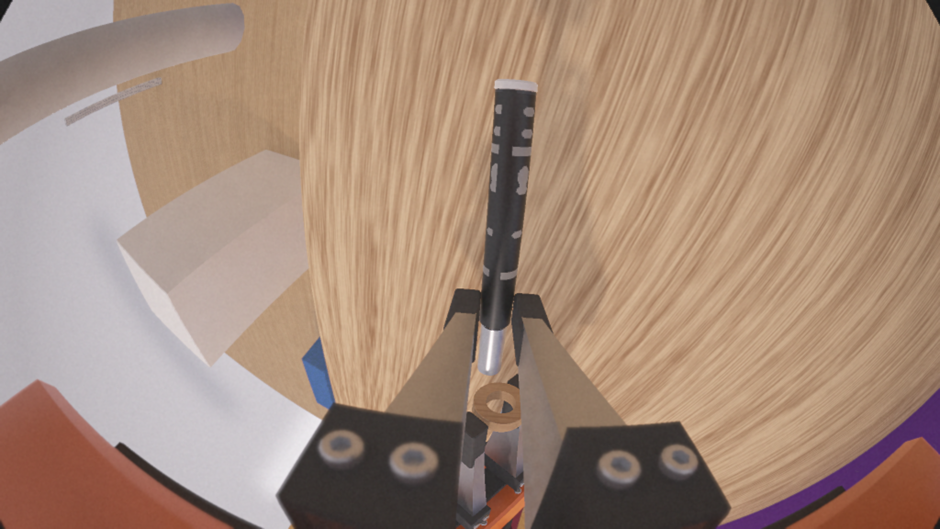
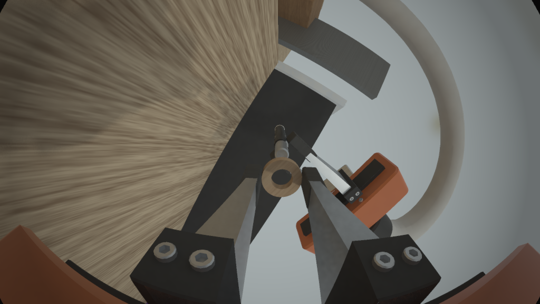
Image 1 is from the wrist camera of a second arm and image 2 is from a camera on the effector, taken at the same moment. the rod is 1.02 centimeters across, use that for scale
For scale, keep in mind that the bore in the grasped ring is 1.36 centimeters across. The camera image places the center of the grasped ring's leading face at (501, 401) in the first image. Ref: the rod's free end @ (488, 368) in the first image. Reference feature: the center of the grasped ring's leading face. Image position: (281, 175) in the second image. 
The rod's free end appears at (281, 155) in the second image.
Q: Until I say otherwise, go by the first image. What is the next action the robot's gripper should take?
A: Tilt the grasped ring's rear end 2 deg away from the camera, pivoting on its leading end. Shift the grasped ring 7.6 mm left and 5.3 mm away from the camera. Then slide it straight on.
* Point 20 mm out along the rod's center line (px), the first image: (485, 397)
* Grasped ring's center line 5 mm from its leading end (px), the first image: (499, 408)
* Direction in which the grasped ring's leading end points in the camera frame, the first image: [0.08, -0.89, -0.46]
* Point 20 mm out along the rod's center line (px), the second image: (282, 164)
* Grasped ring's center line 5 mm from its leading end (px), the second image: (281, 178)
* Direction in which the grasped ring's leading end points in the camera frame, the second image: [-0.01, -0.30, 0.95]
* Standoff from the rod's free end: 15.2 mm
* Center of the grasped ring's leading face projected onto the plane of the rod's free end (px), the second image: (280, 167)
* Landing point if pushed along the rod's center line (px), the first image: (505, 379)

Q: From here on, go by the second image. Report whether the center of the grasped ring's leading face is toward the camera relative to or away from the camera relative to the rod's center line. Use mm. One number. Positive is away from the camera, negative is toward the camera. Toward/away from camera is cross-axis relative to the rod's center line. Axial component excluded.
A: 9.1
